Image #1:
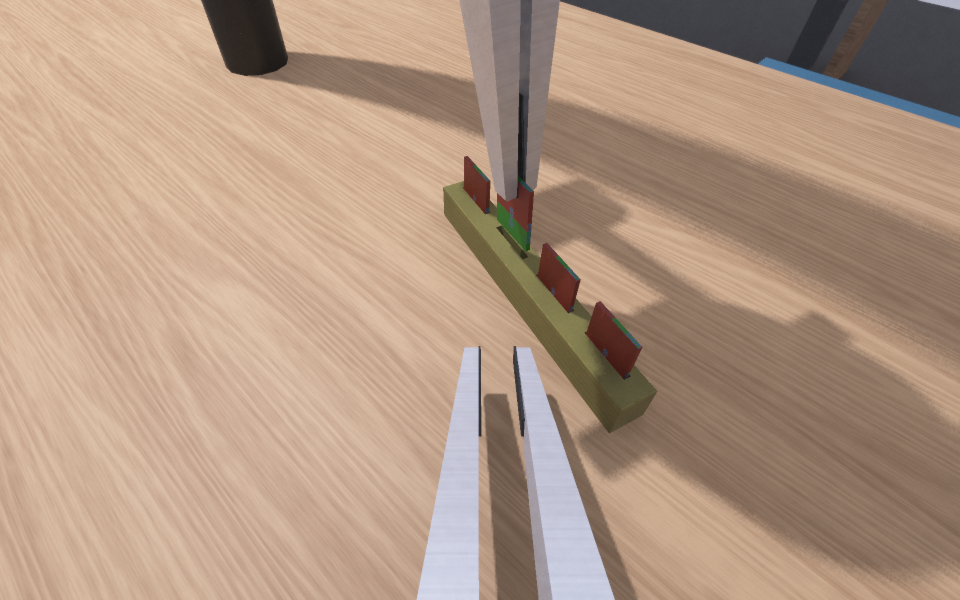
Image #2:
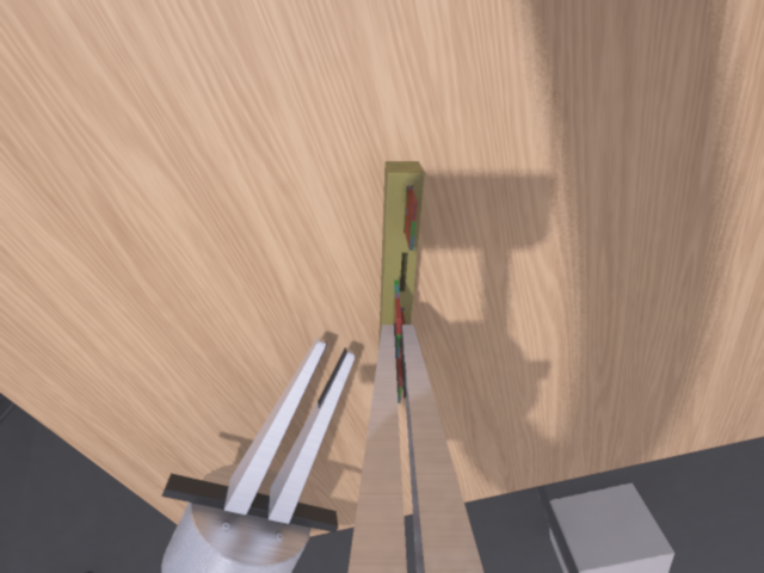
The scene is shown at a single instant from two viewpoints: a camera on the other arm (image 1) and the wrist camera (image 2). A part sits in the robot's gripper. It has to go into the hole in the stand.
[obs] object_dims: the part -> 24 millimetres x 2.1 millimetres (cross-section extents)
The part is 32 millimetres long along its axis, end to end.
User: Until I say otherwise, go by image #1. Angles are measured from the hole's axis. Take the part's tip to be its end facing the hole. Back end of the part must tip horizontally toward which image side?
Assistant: Right

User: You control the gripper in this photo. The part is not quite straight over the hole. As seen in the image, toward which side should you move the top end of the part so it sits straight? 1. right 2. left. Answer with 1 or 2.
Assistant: 1

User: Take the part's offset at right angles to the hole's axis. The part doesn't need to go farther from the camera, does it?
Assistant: Yes, it does.

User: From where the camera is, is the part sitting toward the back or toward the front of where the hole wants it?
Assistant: front
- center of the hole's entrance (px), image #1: x=511, y=241
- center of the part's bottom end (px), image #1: x=512, y=234
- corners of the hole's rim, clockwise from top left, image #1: x=495, y=227, x=501, y=225, x=528, y=257, x=522, y=259
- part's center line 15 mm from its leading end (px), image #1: x=513, y=208
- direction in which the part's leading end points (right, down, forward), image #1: [0.03, 0.63, 0.78]
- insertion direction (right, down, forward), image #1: [-0.02, 0.65, 0.76]
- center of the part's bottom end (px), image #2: x=395, y=298
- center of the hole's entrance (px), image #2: x=403, y=272
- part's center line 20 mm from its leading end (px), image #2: x=397, y=322
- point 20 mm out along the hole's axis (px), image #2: x=408, y=294
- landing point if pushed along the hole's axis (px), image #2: x=393, y=284
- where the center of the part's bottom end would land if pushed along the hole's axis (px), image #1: x=510, y=255

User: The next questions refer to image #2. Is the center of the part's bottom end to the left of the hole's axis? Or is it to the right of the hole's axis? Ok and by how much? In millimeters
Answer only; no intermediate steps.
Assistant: 6.7 mm left

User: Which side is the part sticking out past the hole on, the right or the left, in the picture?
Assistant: left
